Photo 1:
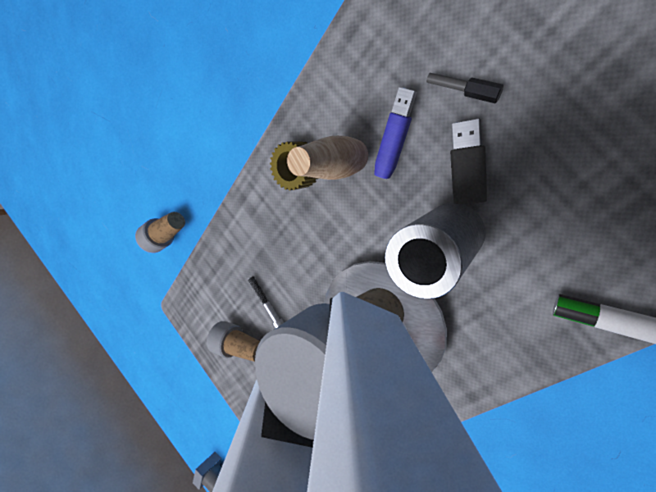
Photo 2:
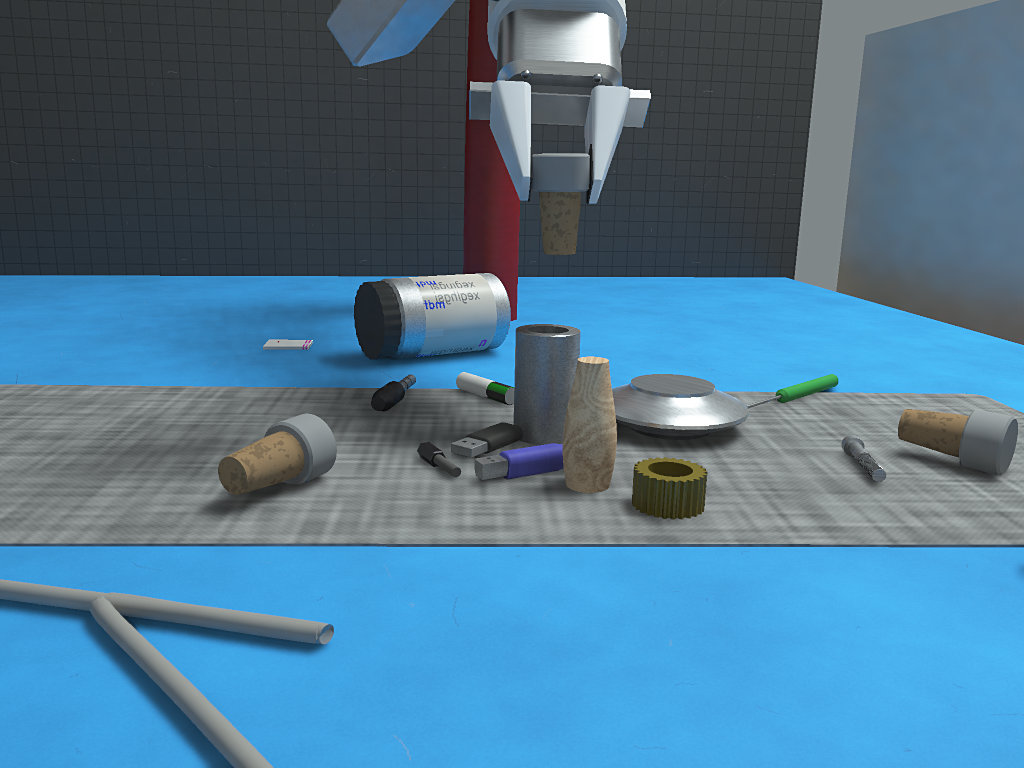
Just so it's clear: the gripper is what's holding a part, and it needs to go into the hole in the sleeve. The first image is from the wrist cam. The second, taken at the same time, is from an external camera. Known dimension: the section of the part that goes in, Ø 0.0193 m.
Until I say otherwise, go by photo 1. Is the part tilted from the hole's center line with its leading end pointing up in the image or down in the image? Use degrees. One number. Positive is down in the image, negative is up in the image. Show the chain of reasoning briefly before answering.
Leading end at (381, 310)
30 mm back along its center line: (334, 354)
If it were straight, that would be at (334, 357)
The difference has a component of 3.7 px up in the image
At about 3.39 px/mm, that's 3.7 / 3.39 = 1.1 mm
Its tail end leans asin(1.1 / 30) = 2° that way, so its leading end points down in the image
So: 2
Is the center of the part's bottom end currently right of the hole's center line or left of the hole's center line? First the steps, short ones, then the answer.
Leading end at (381, 310), hole at (421, 262)
Gap along the axis ≈ 36.5 mm
Pushed straight in, it lands at (417, 274)
Its miss has a component of 2.3 px left
Scale that way ≈ 2.48 px/mm
Offset = 2.3 / 2.48 = 0.9 mm
So: left
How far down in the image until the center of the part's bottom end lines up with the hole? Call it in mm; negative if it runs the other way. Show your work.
Leading end at (381, 310), hole at (421, 262)
Gap along the axis ≈ 36.5 mm
Pushed straight in, it lands at (417, 274)
Its miss has a component of 12.2 px down in the image
Scale that way ≈ 2.33 px/mm
Offset = 12.2 / 2.33 = 5.2 mm
So: -5.2
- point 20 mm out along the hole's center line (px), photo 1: (403, 278)
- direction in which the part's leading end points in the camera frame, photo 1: [0.53, -0.23, 0.82]
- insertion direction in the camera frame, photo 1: [0.53, -0.26, 0.81]
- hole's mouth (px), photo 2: (548, 329)
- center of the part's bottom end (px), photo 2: (559, 252)
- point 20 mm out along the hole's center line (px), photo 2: (549, 288)
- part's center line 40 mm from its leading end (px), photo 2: (560, 166)
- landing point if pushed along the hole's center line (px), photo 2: (556, 328)
